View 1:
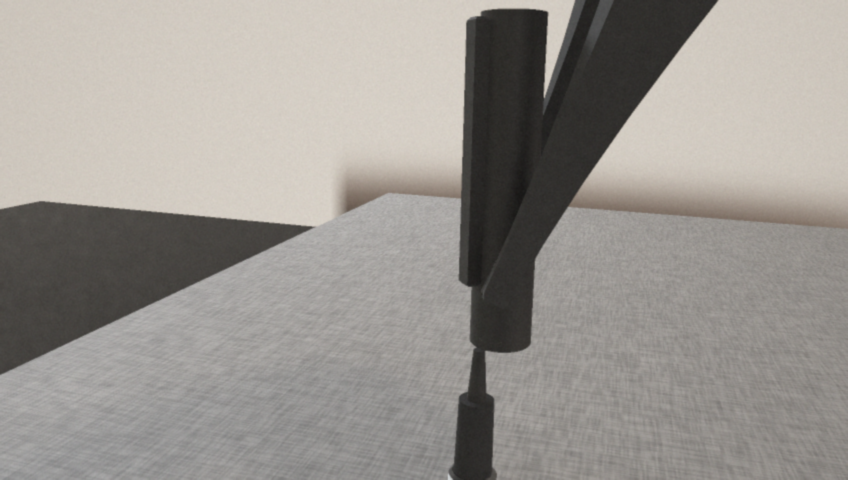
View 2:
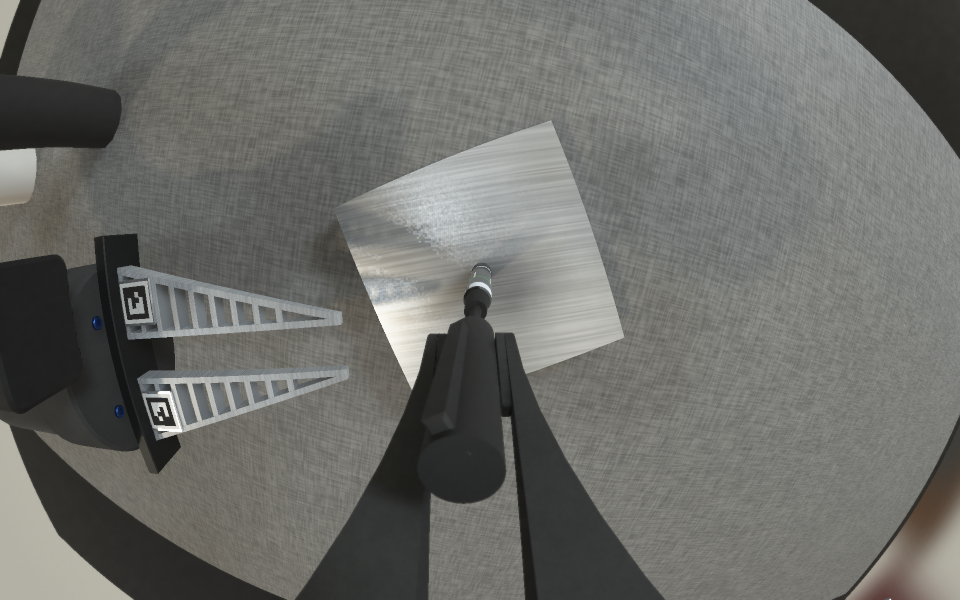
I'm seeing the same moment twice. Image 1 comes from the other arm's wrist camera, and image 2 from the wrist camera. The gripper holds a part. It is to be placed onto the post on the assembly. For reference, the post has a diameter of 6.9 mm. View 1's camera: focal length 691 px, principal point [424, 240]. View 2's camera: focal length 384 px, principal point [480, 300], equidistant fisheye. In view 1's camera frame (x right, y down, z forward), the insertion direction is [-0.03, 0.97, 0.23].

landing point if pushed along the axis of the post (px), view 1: [499, 351]
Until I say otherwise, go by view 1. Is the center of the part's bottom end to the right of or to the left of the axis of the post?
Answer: right
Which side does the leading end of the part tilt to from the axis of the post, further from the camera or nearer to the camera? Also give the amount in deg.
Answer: nearer, 1°
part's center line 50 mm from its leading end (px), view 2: [462, 455]
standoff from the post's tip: 1.6 mm
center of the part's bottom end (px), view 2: [472, 335]
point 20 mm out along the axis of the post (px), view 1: [485, 235]
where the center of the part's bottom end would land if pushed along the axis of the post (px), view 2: [473, 334]
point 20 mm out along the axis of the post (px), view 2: [469, 348]
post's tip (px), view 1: [479, 349]
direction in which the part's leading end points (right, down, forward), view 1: [-0.02, 0.98, 0.21]
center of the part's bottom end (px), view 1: [499, 342]
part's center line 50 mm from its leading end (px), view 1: [513, 35]
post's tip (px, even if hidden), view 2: [474, 320]
